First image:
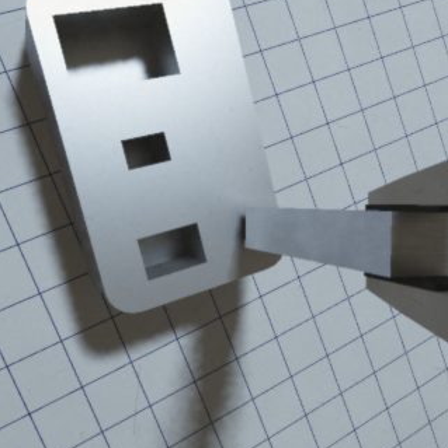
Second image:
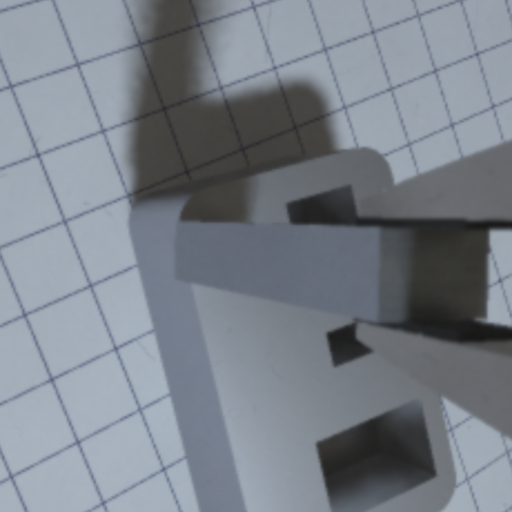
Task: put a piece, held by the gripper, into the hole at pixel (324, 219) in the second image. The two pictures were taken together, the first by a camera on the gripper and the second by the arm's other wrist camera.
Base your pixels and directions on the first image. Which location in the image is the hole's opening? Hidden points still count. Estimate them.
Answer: (172, 251)

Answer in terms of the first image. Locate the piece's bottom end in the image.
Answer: (273, 227)

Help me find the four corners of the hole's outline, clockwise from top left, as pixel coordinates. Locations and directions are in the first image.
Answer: (136, 239), (197, 222), (207, 262), (148, 280)

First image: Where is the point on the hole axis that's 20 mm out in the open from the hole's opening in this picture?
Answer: (186, 255)

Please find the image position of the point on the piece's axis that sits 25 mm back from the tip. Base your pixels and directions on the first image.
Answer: (299, 230)

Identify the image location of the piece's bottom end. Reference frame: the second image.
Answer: (214, 250)

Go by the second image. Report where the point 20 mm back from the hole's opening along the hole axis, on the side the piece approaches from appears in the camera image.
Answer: (359, 219)

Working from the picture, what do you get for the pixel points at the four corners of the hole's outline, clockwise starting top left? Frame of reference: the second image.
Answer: (285, 203), (351, 184), (362, 234), (297, 255)

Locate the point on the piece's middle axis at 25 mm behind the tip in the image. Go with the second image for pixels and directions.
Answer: (251, 254)

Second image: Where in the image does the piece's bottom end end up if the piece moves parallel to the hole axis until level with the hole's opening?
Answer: (206, 249)

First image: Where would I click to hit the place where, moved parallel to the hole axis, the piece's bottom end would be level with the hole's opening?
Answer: (267, 226)

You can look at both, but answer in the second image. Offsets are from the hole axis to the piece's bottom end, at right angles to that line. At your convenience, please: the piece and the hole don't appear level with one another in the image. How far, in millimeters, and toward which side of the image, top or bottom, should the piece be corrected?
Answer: Toward the top, 12 mm

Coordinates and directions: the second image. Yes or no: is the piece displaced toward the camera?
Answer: Yes

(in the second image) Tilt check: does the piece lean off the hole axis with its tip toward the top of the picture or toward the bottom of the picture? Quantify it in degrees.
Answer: 0 degrees

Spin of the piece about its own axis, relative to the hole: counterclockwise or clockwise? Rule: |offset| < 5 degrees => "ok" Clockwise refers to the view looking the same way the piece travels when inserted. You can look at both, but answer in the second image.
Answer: clockwise

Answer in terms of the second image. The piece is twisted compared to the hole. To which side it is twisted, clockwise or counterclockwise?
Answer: Clockwise

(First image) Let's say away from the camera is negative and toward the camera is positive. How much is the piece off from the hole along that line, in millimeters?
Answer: -39 mm
